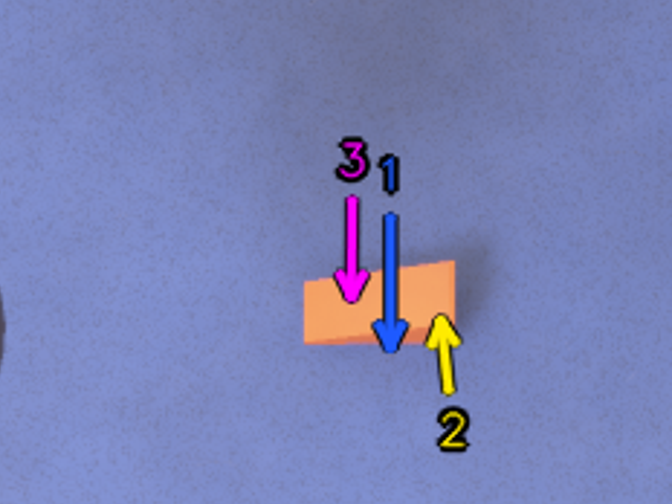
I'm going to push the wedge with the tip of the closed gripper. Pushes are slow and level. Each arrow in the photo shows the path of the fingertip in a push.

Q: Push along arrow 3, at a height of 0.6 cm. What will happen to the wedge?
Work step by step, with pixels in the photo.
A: The push goes from [352, 199] to [351, 297].
In the photo, it goes mostly down.
The center of mass is at [399, 306].
The push's line passes left of the center of mass.
Pushing down, left of the center of mass, turns it counterclockwise.
Answer: It slides, and turns counterclockwise by about 35° (seen from above).
